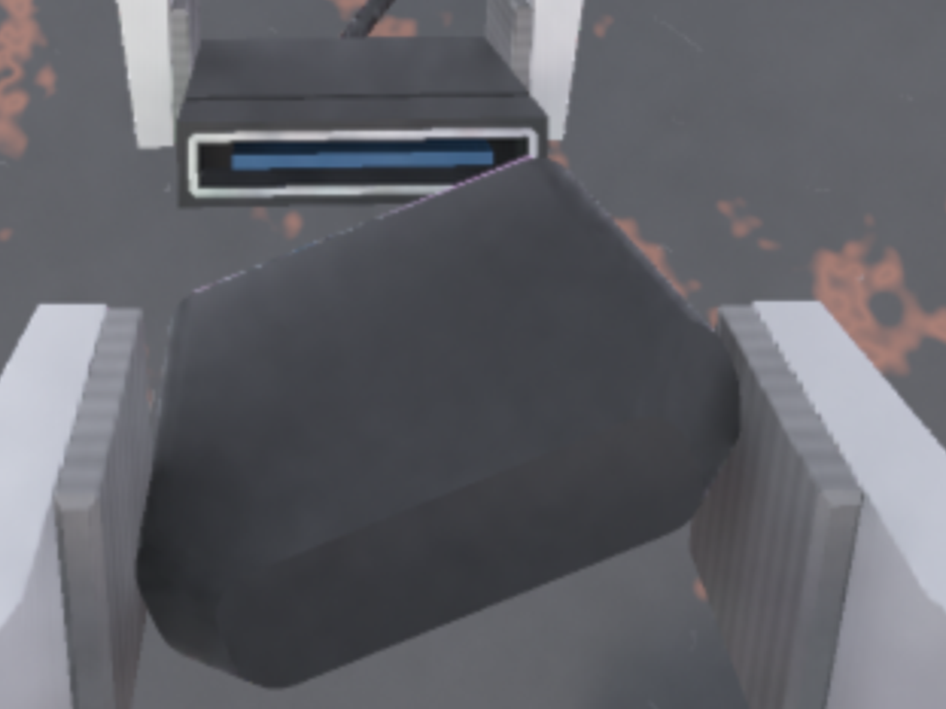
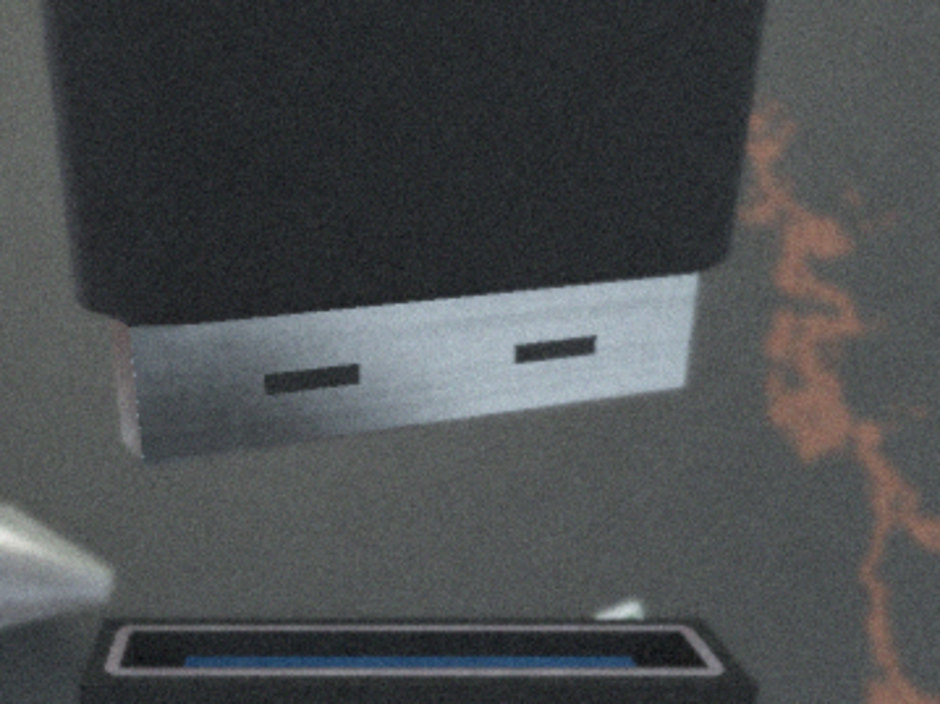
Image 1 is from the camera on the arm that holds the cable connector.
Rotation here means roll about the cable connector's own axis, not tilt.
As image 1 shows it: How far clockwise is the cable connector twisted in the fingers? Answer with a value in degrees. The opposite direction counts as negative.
-21
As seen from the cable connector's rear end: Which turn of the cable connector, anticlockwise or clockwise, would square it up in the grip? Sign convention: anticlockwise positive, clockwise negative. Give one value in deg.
-21
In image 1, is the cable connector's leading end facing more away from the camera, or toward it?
away
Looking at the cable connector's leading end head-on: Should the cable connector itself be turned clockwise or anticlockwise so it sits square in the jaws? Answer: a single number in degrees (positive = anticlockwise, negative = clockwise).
+21
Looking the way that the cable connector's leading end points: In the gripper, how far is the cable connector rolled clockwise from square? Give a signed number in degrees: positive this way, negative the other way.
-21
